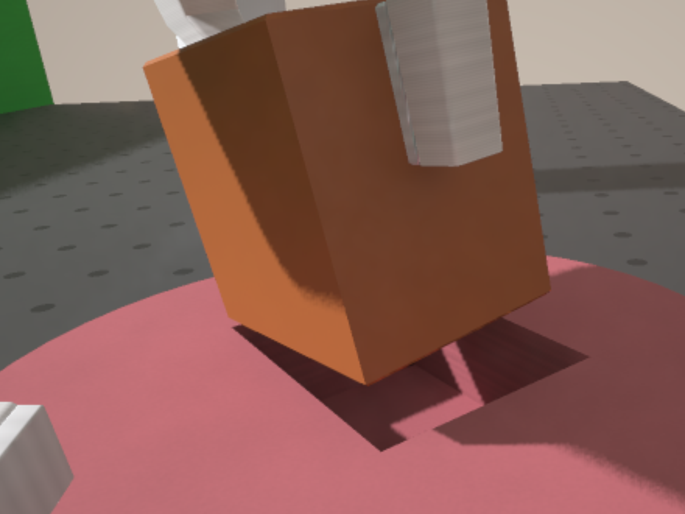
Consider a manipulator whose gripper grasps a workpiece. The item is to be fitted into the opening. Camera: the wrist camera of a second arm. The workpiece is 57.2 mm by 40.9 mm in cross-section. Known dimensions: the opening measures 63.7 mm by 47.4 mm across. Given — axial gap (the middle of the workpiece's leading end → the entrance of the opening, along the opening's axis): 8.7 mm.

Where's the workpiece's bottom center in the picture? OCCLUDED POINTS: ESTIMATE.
[377, 308]

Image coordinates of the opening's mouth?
[397, 341]

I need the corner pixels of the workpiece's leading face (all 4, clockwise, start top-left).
[234, 320], [383, 260], [546, 294], [368, 386]

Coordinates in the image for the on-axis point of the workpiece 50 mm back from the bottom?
[310, 44]

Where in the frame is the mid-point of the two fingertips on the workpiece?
[340, 158]

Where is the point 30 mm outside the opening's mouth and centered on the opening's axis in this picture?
[384, 199]

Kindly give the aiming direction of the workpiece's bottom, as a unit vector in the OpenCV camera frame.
[0.19, 0.91, 0.36]

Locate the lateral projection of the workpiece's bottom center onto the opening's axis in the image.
[394, 302]

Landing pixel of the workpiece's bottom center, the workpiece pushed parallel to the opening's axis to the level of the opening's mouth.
[381, 347]

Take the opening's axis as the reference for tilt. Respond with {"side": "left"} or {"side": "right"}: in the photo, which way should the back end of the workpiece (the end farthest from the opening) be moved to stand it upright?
{"side": "right"}

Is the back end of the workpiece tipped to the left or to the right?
left

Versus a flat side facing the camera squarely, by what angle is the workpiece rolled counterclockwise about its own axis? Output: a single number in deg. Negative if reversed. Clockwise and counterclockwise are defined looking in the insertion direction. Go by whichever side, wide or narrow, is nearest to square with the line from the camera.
+28

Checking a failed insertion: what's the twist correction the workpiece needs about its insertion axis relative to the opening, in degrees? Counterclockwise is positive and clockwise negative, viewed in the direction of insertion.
-2°

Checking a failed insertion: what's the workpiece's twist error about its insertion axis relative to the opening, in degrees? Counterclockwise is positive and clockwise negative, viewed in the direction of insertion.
2°

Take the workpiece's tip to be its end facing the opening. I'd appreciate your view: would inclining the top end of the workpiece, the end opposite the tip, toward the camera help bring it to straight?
Yes

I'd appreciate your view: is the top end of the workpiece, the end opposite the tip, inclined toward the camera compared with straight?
No

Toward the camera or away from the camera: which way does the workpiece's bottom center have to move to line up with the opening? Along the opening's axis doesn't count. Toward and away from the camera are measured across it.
away

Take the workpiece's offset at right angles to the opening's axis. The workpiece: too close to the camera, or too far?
Too close
